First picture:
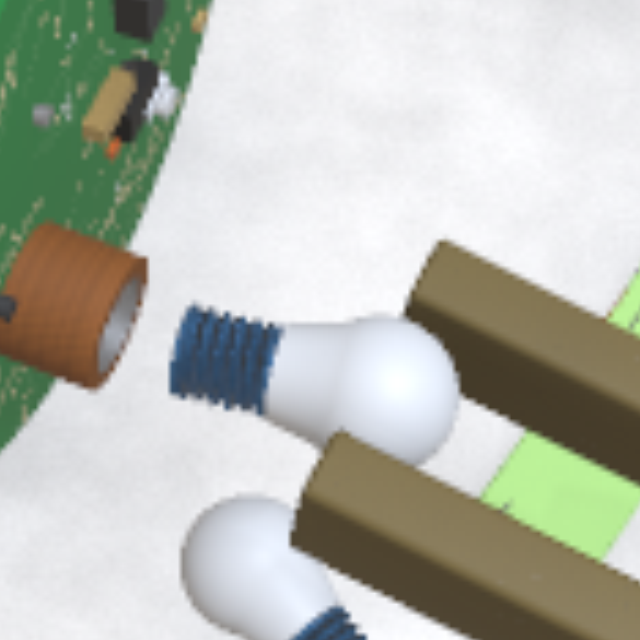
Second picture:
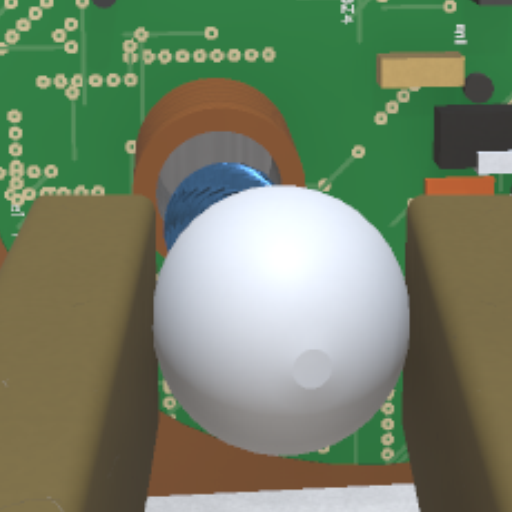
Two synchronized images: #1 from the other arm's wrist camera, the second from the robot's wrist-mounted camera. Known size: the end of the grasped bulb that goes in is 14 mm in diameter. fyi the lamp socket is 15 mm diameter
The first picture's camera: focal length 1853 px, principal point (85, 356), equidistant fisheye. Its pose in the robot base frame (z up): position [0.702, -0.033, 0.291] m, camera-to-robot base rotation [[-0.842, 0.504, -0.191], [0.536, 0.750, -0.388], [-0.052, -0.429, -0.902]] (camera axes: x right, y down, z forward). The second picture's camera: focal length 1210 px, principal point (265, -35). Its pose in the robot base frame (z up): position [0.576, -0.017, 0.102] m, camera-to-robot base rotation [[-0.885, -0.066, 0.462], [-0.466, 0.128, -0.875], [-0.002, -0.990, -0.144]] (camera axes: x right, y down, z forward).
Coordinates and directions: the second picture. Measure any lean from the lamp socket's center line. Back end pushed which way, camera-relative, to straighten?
Away from the camera.
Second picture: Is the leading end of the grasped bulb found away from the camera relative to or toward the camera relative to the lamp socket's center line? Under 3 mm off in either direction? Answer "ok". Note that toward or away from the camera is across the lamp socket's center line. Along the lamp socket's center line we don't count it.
ok
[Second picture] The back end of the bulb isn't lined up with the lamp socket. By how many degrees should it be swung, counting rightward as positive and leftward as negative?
-7°
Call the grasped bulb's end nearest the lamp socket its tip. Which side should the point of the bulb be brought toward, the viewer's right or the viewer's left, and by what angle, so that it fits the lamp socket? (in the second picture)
The viewer's right, 7°
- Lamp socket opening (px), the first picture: (119, 324)
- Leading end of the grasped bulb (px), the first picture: (181, 349)
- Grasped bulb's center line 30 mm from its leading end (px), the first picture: (388, 398)
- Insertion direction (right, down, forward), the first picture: [-0.91, -0.36, 0.22]
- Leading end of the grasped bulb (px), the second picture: (223, 221)
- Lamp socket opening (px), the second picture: (219, 192)
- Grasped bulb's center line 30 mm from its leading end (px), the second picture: (284, 322)
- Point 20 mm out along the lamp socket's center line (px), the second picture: (228, 256)
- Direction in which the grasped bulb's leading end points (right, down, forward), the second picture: [-0.21, -0.08, 0.97]
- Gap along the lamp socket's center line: 1.0 cm
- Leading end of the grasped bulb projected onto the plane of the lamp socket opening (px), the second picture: (219, 192)
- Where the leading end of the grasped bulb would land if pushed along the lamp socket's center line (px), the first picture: (119, 324)
